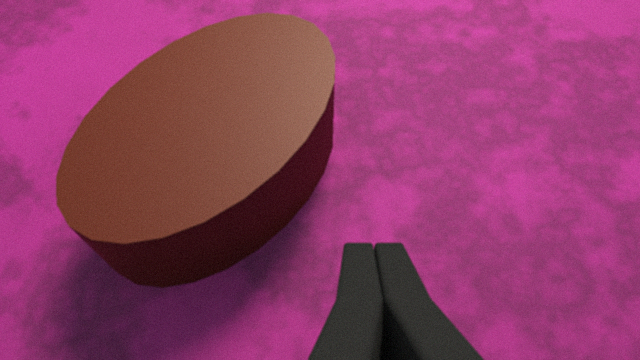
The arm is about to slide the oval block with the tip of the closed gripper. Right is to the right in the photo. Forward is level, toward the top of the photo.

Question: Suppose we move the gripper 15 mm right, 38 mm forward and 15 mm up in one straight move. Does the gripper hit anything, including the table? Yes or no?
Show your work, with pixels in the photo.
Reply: Path of the gripper's tip: [372, 292] to [434, 104]
Height above the table: 17 mm to 32 mm
Nothing is in the way.
Answer: No

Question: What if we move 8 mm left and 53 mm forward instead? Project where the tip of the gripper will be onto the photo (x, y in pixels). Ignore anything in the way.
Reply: [333, 94]

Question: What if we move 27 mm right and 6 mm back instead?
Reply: [502, 321]

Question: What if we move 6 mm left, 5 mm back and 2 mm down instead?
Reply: [344, 317]
